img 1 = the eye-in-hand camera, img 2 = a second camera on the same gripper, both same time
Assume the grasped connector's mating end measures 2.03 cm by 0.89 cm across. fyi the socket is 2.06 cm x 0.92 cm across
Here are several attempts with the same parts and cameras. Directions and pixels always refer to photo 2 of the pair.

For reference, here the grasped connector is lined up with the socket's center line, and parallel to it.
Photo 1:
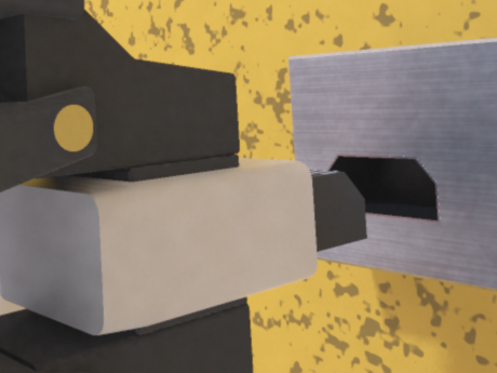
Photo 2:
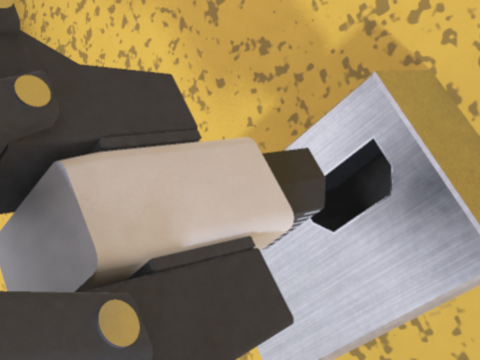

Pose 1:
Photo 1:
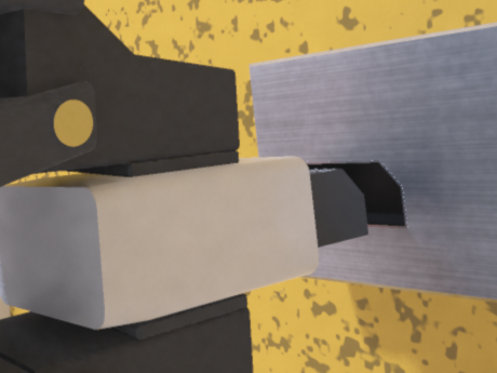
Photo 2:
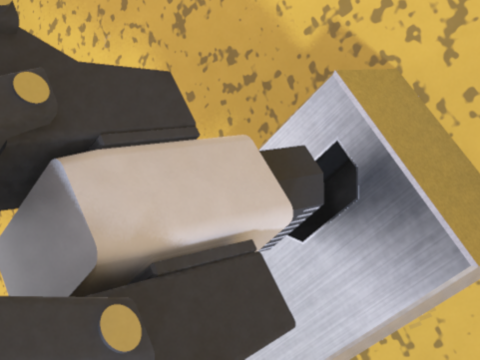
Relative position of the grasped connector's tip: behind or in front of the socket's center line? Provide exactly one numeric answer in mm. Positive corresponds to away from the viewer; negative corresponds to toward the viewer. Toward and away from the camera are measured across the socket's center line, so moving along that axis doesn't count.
-0.1
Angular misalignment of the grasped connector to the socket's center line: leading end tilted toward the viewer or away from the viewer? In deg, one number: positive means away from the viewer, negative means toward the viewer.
0
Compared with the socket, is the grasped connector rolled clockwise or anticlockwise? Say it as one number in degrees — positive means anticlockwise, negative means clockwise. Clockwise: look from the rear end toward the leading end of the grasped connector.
0
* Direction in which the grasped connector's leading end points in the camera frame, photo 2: [0.79, 0.00, 0.61]

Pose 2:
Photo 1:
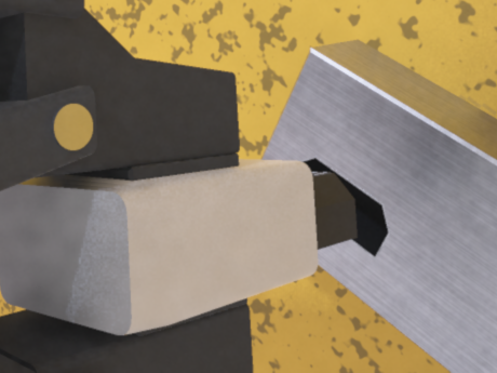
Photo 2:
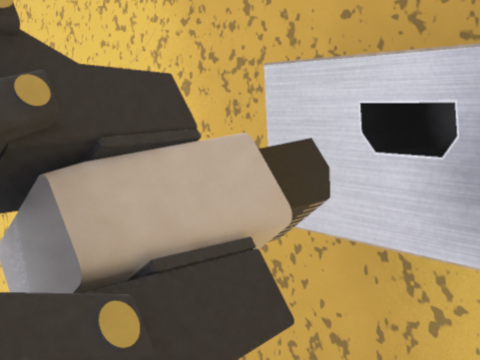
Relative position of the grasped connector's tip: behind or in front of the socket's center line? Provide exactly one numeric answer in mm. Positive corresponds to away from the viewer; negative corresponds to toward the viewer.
3.6
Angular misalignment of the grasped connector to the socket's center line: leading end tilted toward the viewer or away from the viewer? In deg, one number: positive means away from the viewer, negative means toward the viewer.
5
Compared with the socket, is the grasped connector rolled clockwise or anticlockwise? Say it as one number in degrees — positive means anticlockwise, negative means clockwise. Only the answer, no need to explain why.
34
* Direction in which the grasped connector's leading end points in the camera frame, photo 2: [0.83, -0.08, 0.55]

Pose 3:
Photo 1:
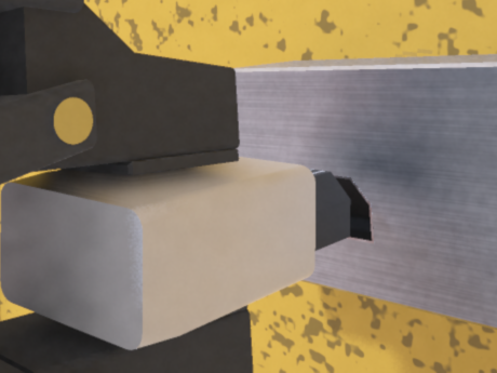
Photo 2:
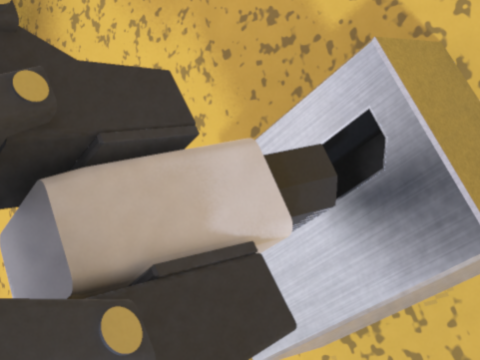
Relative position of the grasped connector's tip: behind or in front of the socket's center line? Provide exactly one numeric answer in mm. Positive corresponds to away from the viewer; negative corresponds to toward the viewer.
1.2
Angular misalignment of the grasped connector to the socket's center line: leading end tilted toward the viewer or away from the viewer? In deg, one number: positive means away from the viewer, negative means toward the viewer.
-5
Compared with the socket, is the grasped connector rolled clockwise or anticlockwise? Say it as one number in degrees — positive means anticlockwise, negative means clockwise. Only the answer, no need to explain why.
-3
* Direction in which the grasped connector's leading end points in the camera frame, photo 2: [0.86, -0.08, 0.50]
